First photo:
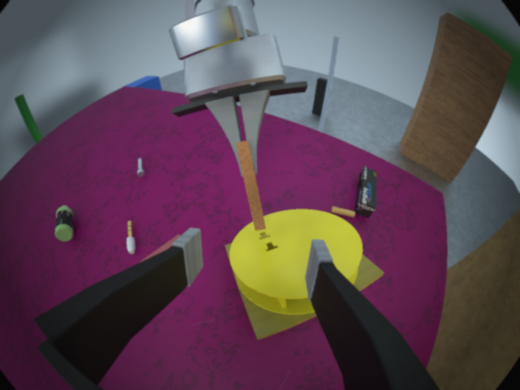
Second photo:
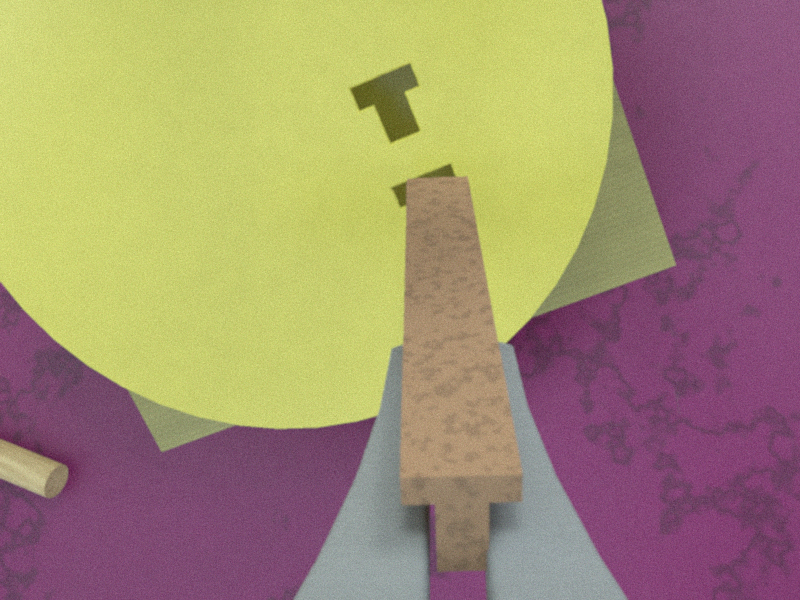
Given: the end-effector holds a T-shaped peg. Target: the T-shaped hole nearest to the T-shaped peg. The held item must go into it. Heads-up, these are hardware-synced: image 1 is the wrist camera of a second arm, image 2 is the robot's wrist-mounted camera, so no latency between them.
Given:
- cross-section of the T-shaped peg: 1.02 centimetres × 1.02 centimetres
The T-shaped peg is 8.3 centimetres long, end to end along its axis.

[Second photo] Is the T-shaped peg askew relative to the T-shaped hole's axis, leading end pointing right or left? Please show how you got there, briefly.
Leading end at [438, 206]
50 mm back along its center line: [448, 344]
If it were straight, that would be at [425, 297]
The difference has a component of 23.3 px right
At about 8.46 px/mm, that's 23.3 / 8.46 = 2.8 mm
Its tail end leans asin(2.8 / 50) = 3° that way, so its leading end points left
Answer: Left
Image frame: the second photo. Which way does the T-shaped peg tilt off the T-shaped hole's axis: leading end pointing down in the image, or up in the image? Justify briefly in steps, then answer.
Leading end at [438, 206]
50 mm back along its center line: [448, 344]
If it were straight, that would be at [425, 297]
The difference has a component of 47.6 px down in the image
At about 7.97 px/mm, that's 47.6 / 7.97 = 6.0 mm
Its tail end leans asin(6.0 / 50) = 7° that way, so its leading end points up in the image
Answer: Up
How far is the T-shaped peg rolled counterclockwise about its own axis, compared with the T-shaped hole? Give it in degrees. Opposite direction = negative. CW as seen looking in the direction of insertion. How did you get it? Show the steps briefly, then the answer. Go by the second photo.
Across its leading end, its midline runs from [408, 207] to [468, 205]
Matched to the T-shaped hole, that would run from [410, 217] to [466, 195]
So it's rolled about 20° clockwise
Answer: -20
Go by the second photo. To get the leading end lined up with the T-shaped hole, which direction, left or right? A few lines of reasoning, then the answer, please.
Leading end at [438, 206], T-shaped hole at [432, 205]
Gap along the axis ≈ 10.8 mm
Pushed straight in, it lands at [439, 193]
Its miss has a component of 7.0 px right
Scale that way ≈ 5.49 px/mm
Offset = 7.0 / 5.49 = 1.3 mm
Answer: Left
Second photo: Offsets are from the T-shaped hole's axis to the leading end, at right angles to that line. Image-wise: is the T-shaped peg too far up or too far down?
Too far up
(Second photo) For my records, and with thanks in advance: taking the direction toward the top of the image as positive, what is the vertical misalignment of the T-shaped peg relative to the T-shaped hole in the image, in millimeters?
+2.2 mm
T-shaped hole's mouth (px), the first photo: [263, 235]
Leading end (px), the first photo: [260, 227]
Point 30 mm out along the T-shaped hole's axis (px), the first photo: [259, 209]
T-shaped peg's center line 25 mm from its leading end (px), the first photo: [255, 203]
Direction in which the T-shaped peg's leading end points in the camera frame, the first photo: [0.19, 0.94, 0.27]
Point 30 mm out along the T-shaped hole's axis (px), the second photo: [425, 247]
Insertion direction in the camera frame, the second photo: [0.07, -0.31, 0.95]
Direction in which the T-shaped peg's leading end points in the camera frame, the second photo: [0.01, -0.43, 0.90]
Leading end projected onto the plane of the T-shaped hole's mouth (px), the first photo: [262, 236]
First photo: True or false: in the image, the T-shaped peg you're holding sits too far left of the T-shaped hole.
True
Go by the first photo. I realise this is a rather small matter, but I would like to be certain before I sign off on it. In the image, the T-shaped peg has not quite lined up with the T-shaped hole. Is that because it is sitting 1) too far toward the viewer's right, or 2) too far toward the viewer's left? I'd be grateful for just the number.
2
